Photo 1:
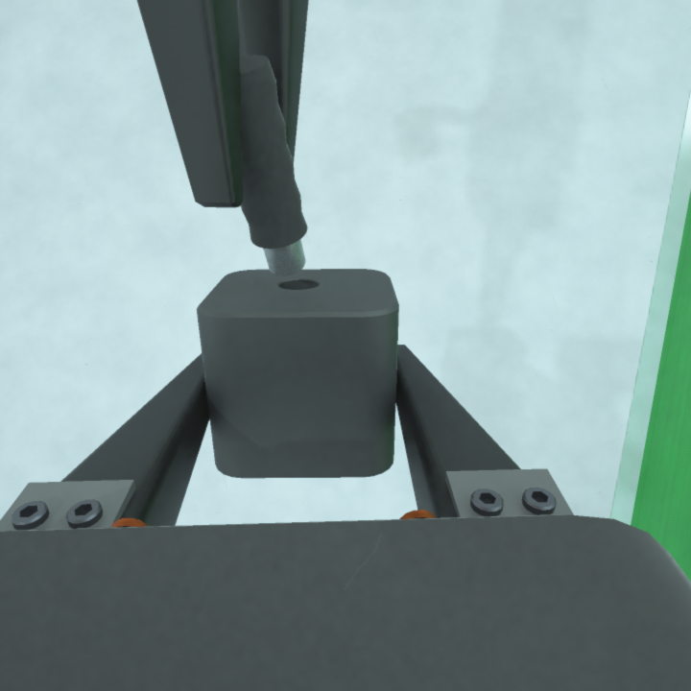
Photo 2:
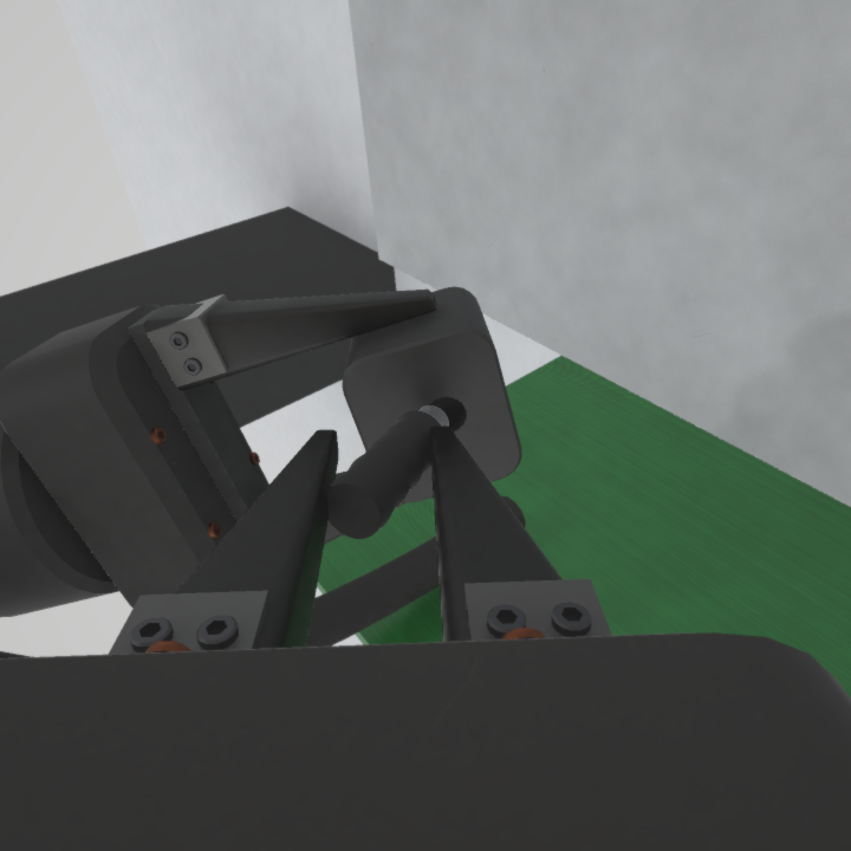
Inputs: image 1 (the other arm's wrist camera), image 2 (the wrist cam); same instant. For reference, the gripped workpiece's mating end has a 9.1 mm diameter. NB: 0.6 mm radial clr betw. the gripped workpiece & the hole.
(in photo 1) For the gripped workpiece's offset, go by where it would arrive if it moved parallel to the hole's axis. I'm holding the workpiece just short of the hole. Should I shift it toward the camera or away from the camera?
I should shift it away from the camera.

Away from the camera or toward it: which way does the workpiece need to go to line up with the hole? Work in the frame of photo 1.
away

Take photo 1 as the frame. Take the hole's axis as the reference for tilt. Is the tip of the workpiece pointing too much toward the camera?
No

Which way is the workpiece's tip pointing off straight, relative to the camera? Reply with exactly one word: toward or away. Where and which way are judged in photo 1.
away

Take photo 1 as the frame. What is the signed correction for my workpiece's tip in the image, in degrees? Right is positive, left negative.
-10°

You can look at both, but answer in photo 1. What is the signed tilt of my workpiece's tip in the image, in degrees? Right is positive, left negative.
10°

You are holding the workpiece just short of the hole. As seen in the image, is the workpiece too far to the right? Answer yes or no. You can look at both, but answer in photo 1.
No

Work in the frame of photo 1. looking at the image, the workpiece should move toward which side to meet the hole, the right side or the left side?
the right side

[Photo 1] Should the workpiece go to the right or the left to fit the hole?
It should go to the right.
